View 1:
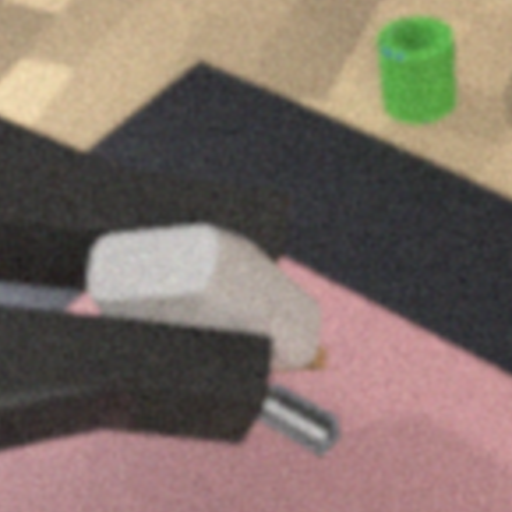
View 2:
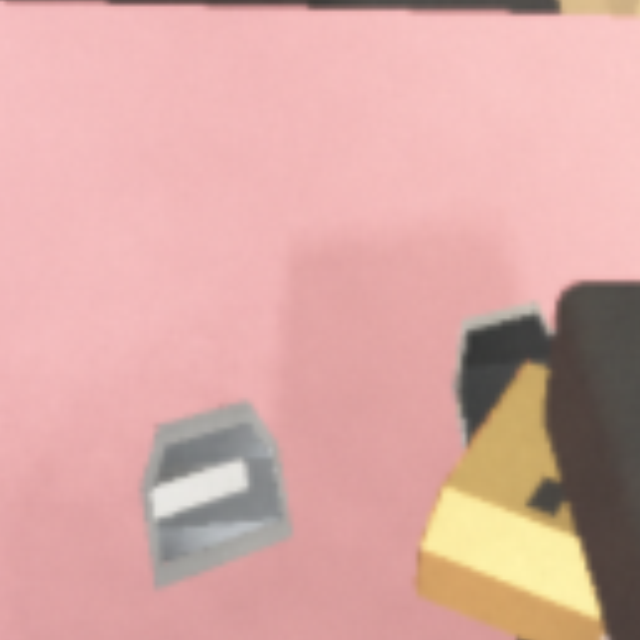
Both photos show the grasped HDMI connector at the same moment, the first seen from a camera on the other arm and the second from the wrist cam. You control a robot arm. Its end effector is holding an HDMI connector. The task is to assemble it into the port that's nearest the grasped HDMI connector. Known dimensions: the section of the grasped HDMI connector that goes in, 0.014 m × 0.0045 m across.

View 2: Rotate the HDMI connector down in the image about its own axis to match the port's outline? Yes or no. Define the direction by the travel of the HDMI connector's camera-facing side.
no
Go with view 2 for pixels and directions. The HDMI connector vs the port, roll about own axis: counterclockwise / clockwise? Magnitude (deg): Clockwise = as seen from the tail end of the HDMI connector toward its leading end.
29° counterclockwise
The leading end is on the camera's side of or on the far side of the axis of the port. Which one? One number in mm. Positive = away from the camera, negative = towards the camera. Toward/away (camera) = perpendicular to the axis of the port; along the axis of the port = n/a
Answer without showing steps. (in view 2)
0.0
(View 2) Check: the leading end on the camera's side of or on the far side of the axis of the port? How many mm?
0.0 mm
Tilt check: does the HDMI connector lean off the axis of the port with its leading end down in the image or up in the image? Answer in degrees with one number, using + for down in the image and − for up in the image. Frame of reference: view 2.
-26
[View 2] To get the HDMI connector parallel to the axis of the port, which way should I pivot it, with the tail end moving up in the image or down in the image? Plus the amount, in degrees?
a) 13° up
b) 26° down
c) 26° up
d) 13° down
c
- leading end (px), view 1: (279, 356)
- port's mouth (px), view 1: (292, 415)
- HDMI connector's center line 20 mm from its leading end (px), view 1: (212, 308)
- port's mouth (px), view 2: (215, 486)
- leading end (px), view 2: (479, 460)
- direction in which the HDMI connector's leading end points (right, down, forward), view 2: [-0.84, -0.23, 0.48]
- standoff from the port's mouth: 12.8 mm
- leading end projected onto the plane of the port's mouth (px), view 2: (215, 486)
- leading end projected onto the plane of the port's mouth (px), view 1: (292, 415)
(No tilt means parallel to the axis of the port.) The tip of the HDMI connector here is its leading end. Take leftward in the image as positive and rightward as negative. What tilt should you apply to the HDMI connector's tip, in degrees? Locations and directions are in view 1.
19°
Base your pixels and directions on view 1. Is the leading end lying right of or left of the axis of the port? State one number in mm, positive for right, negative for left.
0.0
